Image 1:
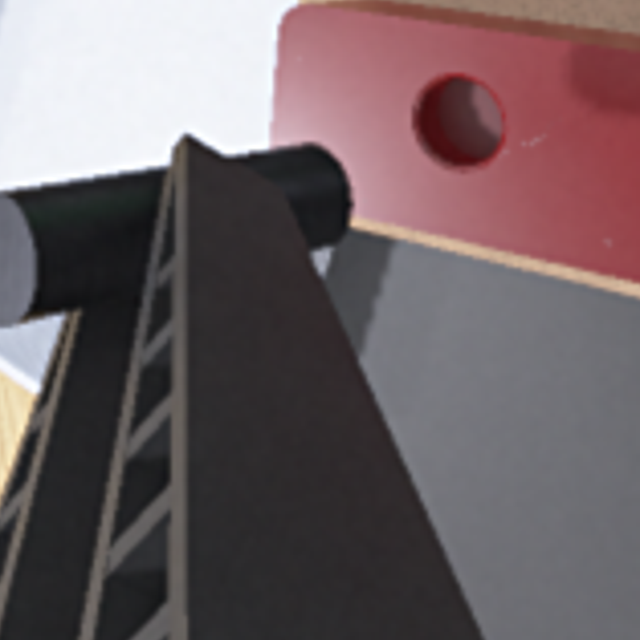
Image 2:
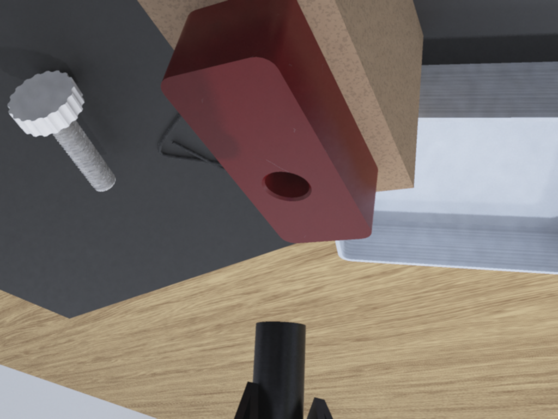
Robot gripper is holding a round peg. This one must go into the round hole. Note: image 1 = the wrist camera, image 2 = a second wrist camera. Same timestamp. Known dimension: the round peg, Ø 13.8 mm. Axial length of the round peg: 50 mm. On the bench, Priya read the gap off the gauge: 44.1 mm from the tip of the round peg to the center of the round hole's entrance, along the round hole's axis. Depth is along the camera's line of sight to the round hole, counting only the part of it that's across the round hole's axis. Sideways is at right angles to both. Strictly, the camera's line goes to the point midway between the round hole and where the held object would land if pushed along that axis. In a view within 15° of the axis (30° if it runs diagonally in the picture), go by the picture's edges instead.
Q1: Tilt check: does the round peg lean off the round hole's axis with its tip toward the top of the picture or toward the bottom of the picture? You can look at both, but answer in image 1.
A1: Down
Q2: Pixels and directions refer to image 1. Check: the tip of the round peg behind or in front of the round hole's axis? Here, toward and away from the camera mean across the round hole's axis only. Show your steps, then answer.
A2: Image 1: tip at (313,195), round hole at (457,122)
Image 2: tip at (280,324), round hole at (286,187)
Let g be the gap along the axis, d the offset away from image 1's camera, and s the offset downward in image 1
s ≈ 1.9 mm
In image 1 it looks 21.5 mm out along the axis: 0.36 g + 0.93 d - 0.01 s = 21.5
In image 2 it looks 37.3 mm out along the axis: 0.83 g + 0.27 d - 0.49 s = 37.3
Solving: g = 44.1 mm, d = 6.1 mm
=> Behind
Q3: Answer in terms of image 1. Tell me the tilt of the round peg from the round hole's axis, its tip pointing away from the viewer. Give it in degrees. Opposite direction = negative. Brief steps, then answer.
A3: Tip at (313,195)
30 mm back along its center line: (142,229)
If it were straight, that would be at (196,243)
The difference has a component of 51.9 px away from the viewer
At about 7.22 px/mm, that's 51.9 / 7.22 = 7.2 mm
Its back end leans asin(7.2 / 30) = 14° that way, so its tip points toward the viewer
=> -14
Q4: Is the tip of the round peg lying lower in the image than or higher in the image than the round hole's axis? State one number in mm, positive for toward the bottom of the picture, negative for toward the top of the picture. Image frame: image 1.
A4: 1.9
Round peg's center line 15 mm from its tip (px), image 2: (278,381)
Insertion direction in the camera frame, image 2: [0.18, -0.83, 0.52]
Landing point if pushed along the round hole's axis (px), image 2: (305,193)
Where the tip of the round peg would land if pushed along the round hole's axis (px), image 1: (431,146)
